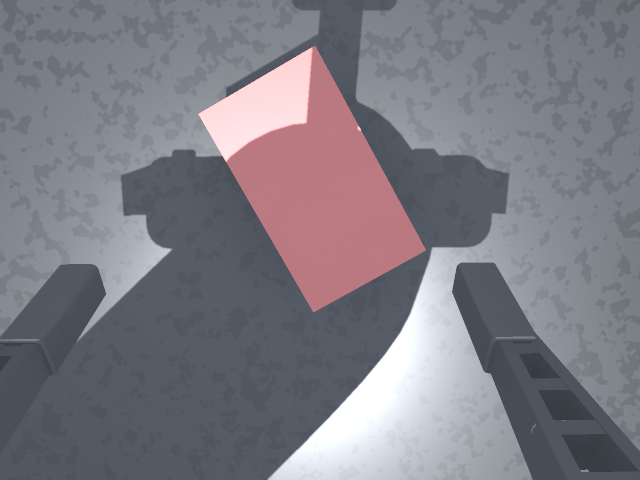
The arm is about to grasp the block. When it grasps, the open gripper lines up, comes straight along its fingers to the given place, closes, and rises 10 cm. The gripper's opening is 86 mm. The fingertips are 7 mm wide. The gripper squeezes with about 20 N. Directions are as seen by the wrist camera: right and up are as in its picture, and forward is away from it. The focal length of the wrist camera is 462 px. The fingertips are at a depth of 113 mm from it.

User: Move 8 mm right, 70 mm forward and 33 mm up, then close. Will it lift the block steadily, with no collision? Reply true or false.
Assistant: true

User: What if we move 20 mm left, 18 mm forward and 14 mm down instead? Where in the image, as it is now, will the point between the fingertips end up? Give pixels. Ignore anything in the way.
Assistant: (212, 323)

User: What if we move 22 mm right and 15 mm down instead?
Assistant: (368, 341)

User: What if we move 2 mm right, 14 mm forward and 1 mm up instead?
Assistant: (289, 272)

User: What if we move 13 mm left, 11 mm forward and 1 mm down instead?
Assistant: (232, 280)

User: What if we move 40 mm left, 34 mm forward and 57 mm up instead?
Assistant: (161, 92)

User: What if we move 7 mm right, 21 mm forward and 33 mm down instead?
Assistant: (308, 385)

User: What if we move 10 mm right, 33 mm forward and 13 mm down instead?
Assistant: (319, 311)

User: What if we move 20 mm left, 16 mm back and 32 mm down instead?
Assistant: (177, 436)
